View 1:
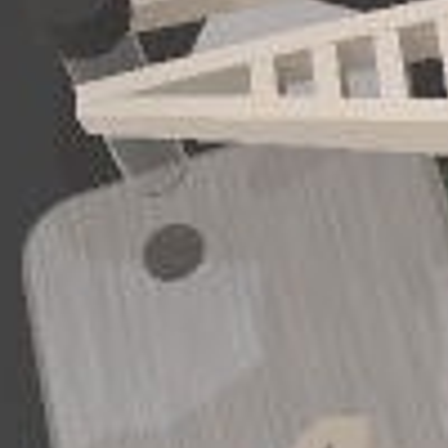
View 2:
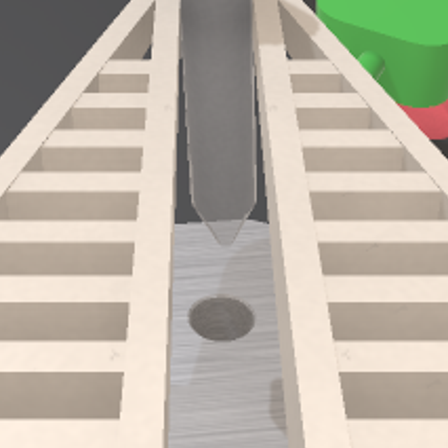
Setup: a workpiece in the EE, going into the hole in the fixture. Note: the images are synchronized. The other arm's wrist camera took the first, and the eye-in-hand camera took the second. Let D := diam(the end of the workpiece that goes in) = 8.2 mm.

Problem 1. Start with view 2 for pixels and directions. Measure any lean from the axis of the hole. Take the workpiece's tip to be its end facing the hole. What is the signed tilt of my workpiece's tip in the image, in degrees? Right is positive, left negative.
2°
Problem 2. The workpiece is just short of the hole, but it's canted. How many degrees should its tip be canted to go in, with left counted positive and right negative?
+2°
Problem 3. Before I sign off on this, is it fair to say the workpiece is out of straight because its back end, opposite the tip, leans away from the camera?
No
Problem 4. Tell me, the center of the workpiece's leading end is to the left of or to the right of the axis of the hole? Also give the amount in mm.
0.4 mm right
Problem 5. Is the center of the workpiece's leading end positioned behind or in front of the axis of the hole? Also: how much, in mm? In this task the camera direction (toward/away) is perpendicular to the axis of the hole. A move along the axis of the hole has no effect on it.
4.4 mm in front
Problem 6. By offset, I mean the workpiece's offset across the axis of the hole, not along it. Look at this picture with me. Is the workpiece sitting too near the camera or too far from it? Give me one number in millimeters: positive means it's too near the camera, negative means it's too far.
+4.4 mm
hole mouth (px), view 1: (172,250)
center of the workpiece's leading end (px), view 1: (167,190)
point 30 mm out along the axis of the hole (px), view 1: (99,151)
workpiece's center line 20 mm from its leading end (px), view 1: (133,120)
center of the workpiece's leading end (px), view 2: (225,240)
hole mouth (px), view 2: (221,316)
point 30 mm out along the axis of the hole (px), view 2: (223,130)
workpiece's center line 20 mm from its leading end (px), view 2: (220,116)
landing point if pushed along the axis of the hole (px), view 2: (224,340)
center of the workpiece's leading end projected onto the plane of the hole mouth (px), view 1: (203,242)
